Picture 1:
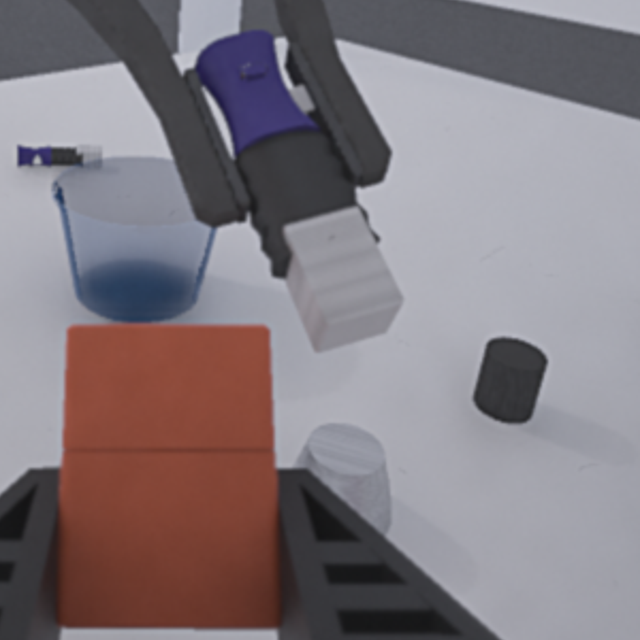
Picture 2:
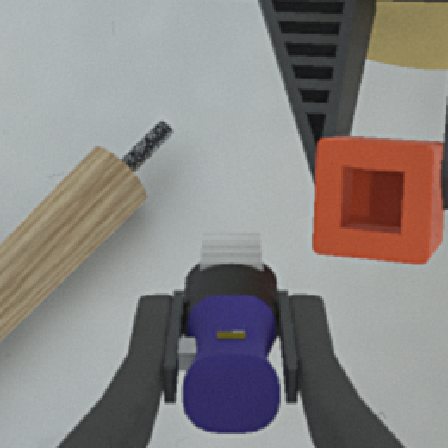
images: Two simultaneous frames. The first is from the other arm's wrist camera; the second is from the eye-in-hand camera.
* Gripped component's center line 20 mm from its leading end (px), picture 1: (292, 184)
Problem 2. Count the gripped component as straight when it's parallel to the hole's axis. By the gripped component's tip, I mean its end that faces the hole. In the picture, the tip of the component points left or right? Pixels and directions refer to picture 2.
left
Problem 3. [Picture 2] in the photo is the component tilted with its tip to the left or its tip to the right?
left
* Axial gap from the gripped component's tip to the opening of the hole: 2.4 mm
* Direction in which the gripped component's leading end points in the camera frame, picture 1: [0.28, 0.81, -0.51]
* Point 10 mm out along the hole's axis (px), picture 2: (361, 205)
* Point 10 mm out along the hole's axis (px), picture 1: (167, 238)
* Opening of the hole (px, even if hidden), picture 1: (168, 337)
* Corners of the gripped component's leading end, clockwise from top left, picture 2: (203, 233), (258, 233), (258, 284), (204, 284)
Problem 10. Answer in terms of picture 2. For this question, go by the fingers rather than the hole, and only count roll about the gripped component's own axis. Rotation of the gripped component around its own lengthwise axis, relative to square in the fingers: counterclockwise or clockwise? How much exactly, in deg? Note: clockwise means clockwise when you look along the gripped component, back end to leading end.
0.0°
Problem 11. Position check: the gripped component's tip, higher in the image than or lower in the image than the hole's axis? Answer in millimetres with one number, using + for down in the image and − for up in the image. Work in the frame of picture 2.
9.3
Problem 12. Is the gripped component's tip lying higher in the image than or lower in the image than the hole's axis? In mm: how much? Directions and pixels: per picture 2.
9.3 mm lower
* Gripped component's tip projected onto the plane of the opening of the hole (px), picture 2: (235, 257)
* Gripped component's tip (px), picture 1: (359, 329)
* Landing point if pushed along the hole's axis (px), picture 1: (360, 350)
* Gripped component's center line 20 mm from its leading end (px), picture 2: (231, 314)
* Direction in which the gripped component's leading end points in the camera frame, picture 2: [0.00, -0.18, 0.98]
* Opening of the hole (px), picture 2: (371, 200)
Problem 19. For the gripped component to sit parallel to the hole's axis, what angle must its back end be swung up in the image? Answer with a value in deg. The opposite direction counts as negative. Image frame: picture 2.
14.4
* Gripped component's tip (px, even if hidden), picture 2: (231, 258)
